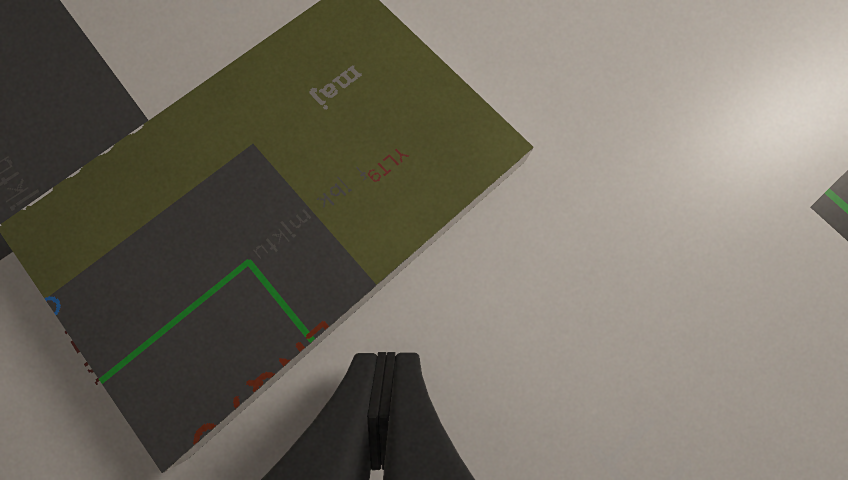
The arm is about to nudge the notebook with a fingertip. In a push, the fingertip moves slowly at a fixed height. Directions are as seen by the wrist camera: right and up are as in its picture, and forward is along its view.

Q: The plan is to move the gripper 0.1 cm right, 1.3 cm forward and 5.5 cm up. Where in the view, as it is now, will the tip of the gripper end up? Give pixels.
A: [394, 192]

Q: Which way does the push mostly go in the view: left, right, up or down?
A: up

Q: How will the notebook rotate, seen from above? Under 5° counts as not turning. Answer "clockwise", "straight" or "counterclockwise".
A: counterclockwise
